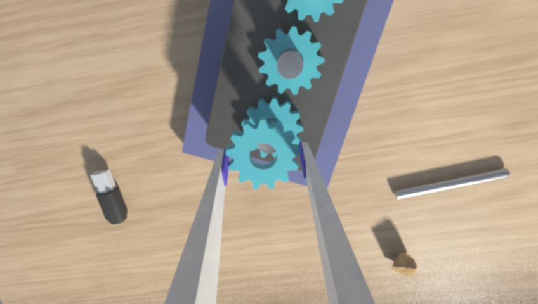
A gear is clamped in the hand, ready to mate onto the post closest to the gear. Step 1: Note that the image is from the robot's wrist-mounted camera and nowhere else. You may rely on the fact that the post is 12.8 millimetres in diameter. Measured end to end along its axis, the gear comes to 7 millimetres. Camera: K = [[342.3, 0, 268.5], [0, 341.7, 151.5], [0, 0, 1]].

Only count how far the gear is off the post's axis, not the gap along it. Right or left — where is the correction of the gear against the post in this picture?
Right

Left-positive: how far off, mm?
1.6 mm

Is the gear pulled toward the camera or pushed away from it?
pushed

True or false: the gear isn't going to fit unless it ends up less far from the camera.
True

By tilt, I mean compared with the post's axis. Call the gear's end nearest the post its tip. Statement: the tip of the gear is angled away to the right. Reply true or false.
false

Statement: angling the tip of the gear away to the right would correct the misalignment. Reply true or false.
true

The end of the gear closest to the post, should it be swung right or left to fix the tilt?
It should be swung right.
